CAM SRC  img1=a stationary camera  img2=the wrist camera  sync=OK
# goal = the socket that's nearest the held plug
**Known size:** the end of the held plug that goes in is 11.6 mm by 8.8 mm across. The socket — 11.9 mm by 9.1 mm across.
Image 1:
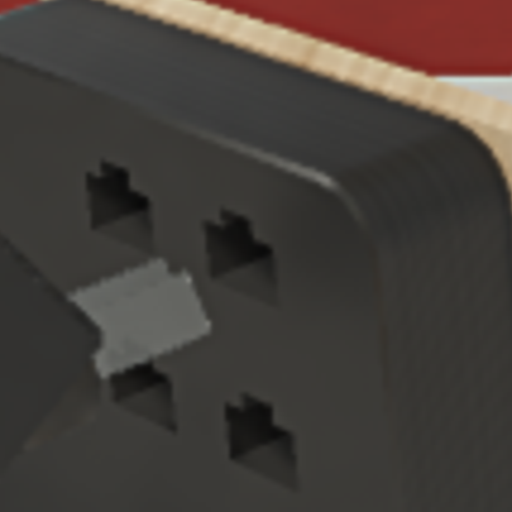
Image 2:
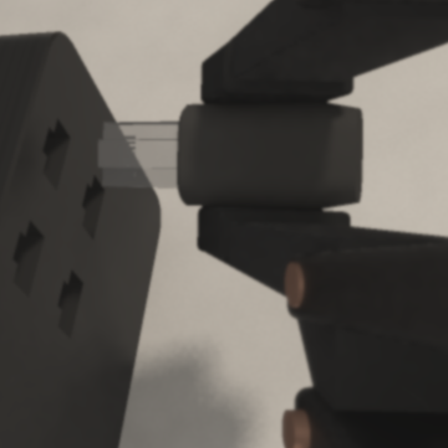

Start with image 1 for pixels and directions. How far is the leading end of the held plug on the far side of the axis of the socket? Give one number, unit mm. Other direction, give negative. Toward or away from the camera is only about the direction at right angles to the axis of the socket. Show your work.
Image 1: tip at (173, 312), socket at (241, 263)
Image 2: tip at (108, 155), socket at (57, 154)
Let g be the gap along the axis, d the offset away from image 1's camera, and s the offset downward in image 1
s ≈ 2.0 mm
In image 1 it looks 8.1 mm out along the axis: 0.85 g + 0.53 d = 8.1
In image 2 it looks 0.1 mm across the axis (down is positive): 1.0 d + 0.07 s = 0.1
Solving: g = 9.6 mm, d = 0.0 mm
So: 0.0
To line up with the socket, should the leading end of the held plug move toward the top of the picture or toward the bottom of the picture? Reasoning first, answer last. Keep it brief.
Tip at (173, 312), socket at (241, 263)
Gap along the axis ≈ 9.5 mm
Pushed straight in, it lands at (248, 281)
Its miss has a component of 19.1 px toward the bottom of the picture
Scale that way ≈ 9.71 px/mm
Offset = 19.1 / 9.71 = 2.0 mm
So: up
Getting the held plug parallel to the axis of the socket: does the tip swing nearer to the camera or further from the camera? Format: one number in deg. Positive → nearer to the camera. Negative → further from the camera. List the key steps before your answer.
If it were straight, the held plug would be seen about 60° from end-on
It's seen about 60° from end-on
Its rear end leans 60 - 60 = 0°
So: 0
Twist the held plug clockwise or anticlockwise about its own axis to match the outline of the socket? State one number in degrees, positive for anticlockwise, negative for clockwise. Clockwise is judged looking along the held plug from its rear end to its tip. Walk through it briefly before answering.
Across its tip, its midline runs from (157, 272) to (190, 352)
Matched to the socket, that would run from (169, 272) to (178, 351)
So it's rolled about 29° anticlockwise
So: -29
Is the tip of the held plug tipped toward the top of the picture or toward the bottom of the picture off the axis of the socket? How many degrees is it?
0 deg
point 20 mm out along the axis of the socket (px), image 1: (81, 329)
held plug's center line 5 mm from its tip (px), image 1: (133, 329)
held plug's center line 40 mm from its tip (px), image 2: (336, 155)
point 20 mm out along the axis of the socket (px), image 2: (159, 154)
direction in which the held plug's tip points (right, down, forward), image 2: [-0.90, -0.02, 0.44]
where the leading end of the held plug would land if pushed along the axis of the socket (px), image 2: (61, 154)
